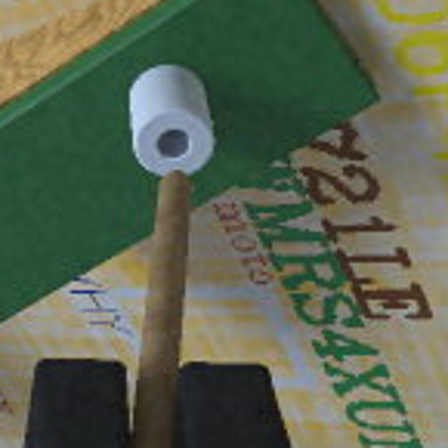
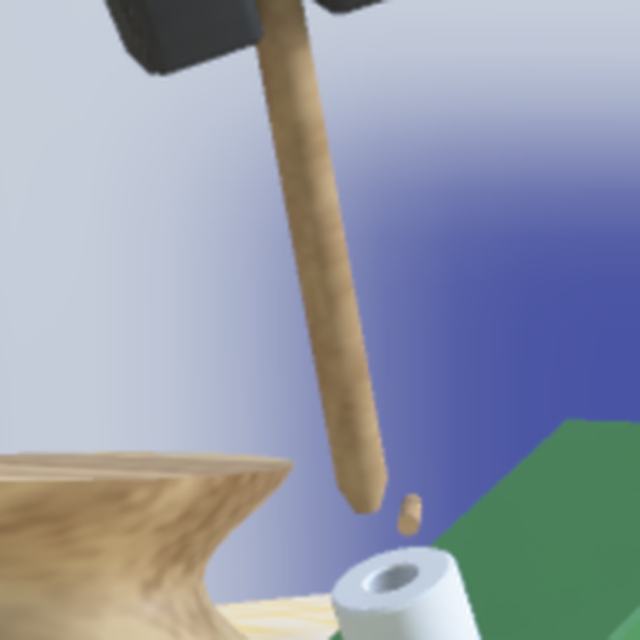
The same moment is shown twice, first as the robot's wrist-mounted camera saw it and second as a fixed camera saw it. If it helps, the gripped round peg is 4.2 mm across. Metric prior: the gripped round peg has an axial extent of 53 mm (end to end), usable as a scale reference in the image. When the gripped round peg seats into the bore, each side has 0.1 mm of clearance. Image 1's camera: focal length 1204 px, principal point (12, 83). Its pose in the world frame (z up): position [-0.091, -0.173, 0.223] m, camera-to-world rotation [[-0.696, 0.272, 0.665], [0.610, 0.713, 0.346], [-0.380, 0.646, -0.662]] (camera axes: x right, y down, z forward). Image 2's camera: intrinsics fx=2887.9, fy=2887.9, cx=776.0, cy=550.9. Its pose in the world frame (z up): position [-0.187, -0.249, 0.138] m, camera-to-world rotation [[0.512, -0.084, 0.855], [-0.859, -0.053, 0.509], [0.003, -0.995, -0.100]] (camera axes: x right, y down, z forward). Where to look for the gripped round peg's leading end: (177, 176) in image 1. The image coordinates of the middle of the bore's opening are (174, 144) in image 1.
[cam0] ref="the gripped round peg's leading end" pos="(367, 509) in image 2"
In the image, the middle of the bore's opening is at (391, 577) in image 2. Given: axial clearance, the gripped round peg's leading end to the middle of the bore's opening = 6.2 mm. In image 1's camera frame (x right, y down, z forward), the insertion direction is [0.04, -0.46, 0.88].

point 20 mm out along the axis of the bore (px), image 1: (186, 228)
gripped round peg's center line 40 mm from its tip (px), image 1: (157, 382)
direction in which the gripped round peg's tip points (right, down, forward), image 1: [0.17, -0.46, 0.87]
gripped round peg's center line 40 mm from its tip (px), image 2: (282, 42)
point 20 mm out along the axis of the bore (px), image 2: (322, 366)
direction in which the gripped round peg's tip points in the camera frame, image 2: [0.11, 0.90, 0.42]
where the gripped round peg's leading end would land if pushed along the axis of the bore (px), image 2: (387, 572)
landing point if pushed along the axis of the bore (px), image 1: (173, 151)

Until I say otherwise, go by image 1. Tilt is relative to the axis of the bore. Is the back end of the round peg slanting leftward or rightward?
It slants leftward.

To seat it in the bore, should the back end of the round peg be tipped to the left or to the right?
right

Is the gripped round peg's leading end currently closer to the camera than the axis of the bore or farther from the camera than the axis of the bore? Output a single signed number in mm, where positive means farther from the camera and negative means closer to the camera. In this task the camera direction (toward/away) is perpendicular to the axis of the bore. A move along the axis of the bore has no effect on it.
1.2

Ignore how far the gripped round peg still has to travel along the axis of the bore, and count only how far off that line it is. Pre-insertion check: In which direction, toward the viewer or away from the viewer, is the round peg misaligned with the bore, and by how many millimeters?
Away from the viewer, 1.2 mm
